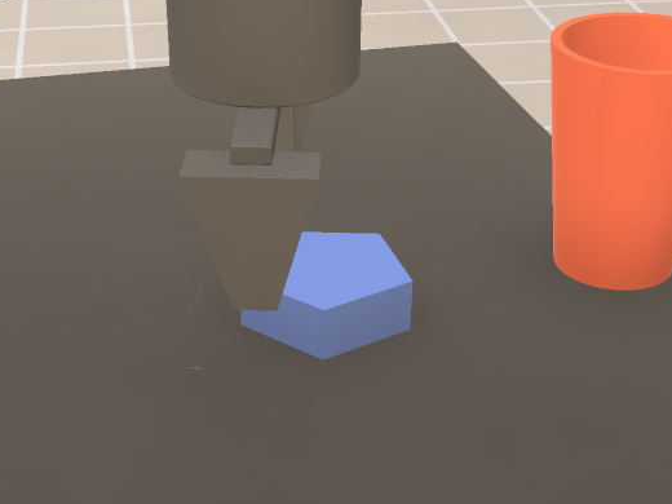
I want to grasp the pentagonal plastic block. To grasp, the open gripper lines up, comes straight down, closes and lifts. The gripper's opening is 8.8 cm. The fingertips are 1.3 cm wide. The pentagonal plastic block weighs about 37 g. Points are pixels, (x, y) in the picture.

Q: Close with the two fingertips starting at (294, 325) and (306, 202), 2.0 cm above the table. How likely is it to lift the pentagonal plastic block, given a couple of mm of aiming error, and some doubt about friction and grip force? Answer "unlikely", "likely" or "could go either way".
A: could go either way
